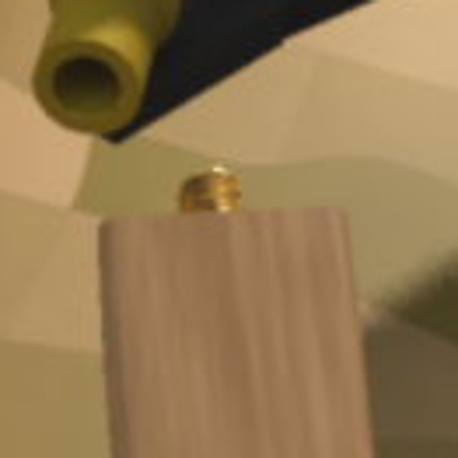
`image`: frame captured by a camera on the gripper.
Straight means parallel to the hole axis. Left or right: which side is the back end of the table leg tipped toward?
Right

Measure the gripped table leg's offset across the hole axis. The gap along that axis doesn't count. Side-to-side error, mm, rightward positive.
14.0 mm

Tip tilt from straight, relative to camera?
5° toward the camera.

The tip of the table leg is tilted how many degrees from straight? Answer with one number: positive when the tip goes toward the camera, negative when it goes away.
+5°

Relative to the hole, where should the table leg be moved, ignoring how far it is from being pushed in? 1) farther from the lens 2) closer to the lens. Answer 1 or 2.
1

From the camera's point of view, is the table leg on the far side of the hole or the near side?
The near side

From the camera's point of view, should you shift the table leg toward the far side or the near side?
The far side
